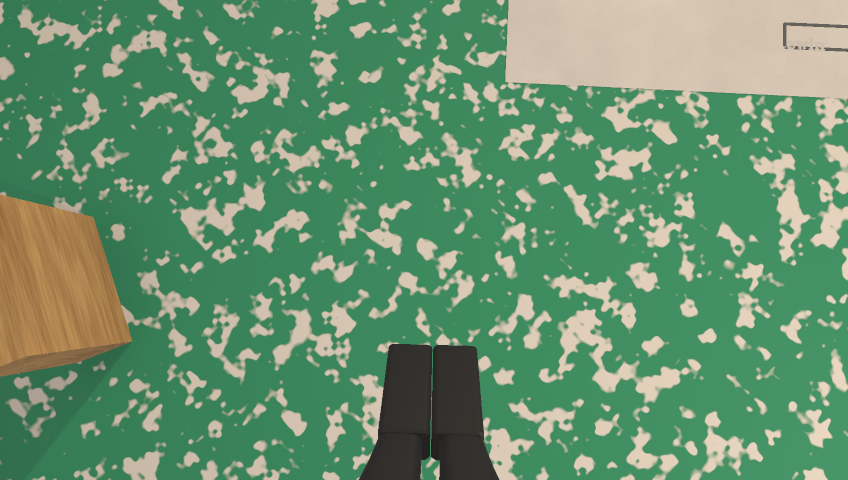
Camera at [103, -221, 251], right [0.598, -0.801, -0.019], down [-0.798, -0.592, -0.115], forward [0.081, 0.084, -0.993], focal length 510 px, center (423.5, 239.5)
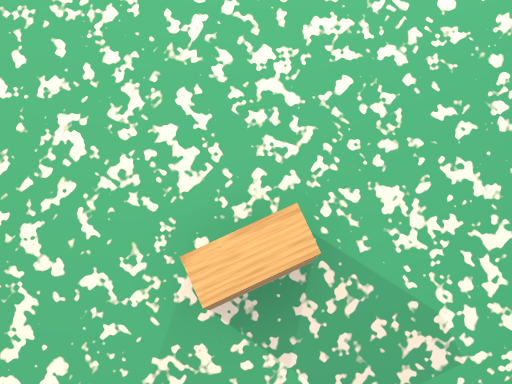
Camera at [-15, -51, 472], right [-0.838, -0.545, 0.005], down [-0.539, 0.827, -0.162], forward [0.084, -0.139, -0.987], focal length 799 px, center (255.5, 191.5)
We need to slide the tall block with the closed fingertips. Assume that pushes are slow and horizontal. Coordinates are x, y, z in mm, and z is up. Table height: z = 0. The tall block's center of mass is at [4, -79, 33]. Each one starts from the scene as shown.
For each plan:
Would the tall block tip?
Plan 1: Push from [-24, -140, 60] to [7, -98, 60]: No
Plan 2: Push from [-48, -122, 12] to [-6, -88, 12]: No
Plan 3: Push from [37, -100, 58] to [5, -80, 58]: Yes
